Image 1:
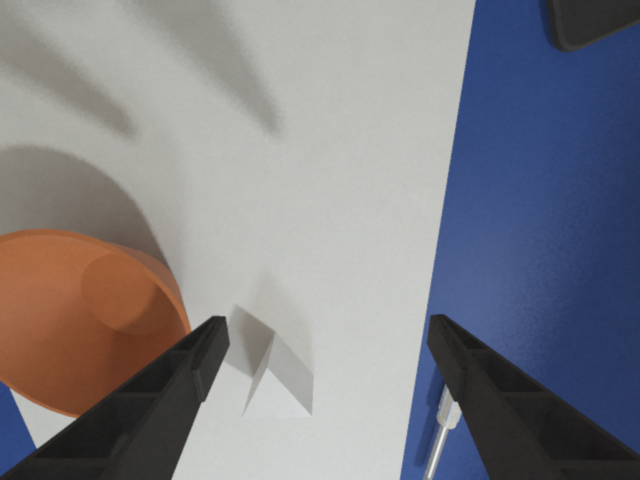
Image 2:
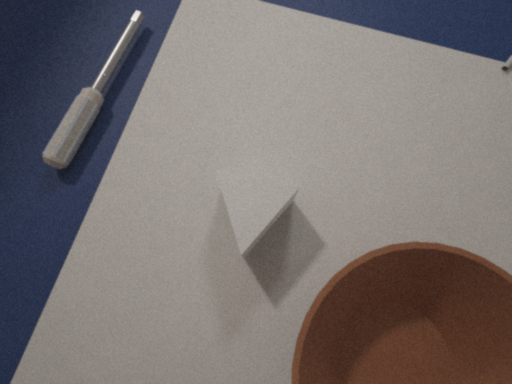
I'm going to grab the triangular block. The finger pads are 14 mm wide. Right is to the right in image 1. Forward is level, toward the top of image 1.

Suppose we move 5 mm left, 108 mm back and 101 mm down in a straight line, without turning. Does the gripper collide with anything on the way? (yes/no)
yes
